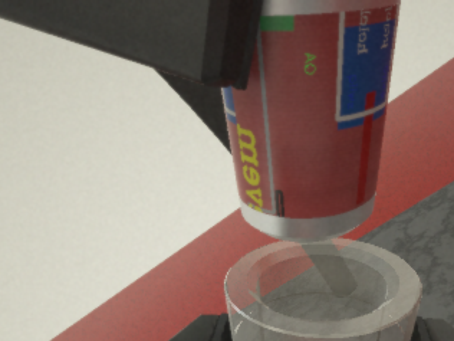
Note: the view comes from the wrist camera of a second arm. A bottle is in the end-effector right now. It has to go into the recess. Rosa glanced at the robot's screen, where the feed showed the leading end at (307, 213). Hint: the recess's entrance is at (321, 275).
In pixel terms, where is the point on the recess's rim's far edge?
(321, 247)
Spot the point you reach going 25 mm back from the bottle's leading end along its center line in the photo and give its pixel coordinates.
(304, 45)
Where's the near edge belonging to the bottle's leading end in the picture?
(305, 242)
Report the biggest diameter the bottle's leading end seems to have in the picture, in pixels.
109 px
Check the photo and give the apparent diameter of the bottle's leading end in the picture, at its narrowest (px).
52 px
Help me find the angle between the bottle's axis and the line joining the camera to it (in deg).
63°
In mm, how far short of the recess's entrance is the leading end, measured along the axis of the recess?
12.9 mm
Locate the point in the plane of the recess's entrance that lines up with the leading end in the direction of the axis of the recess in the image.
(306, 273)
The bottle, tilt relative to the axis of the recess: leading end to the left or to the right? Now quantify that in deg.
Right, 1°
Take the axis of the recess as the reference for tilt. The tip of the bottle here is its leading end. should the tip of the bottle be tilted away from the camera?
no
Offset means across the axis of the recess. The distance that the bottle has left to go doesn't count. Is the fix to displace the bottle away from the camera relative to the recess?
No
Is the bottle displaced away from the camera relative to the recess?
Yes
